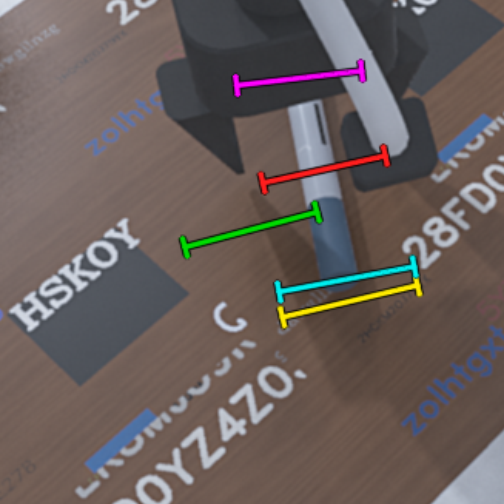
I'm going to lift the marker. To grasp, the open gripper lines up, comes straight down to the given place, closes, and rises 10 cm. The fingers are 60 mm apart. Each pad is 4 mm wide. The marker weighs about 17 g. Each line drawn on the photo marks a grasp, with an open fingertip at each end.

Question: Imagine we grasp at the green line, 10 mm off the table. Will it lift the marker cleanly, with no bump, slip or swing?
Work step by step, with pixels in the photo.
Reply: Open fingertips: [184, 247] and [317, 212]
Way in: a finger hits the marker at [323, 204].
Answer: No
